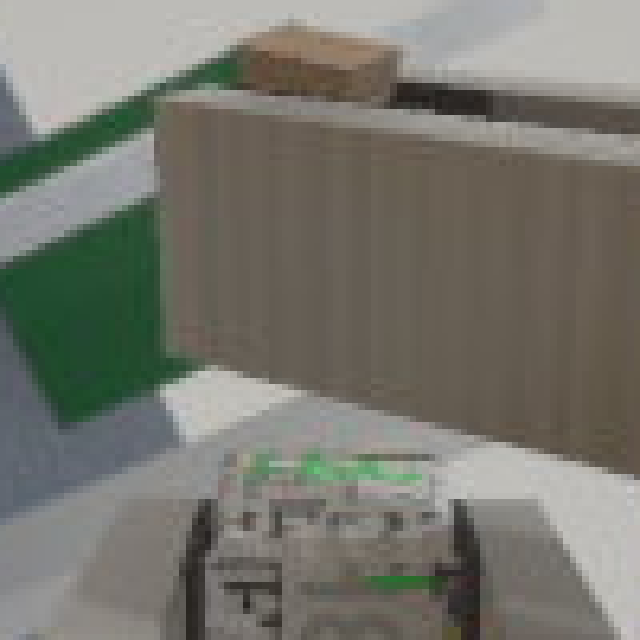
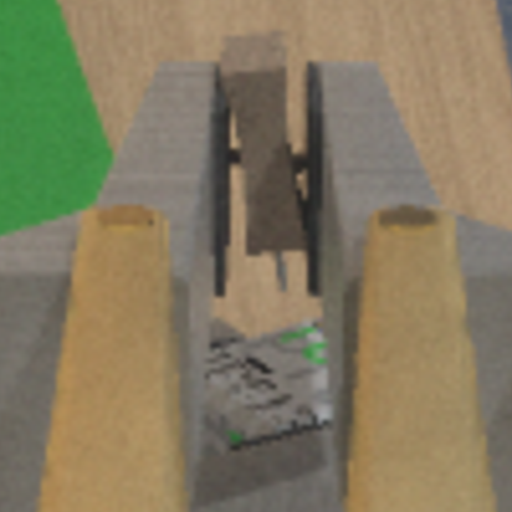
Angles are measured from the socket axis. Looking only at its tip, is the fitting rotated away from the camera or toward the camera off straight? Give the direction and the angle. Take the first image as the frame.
Away from the camera, 9°
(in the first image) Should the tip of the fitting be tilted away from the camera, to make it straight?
No
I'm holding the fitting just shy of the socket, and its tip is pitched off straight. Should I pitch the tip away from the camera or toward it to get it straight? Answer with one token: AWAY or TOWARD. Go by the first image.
TOWARD
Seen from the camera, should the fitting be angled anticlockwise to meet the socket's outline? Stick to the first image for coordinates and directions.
Yes
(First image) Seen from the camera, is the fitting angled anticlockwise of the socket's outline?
No
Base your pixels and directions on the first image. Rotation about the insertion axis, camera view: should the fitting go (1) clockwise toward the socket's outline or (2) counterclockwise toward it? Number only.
2
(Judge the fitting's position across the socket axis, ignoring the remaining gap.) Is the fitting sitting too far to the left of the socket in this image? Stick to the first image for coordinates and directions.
No
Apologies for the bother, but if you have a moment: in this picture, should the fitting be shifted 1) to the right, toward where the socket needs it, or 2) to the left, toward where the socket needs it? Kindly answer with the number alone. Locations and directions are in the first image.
2
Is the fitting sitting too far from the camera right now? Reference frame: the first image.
Yes
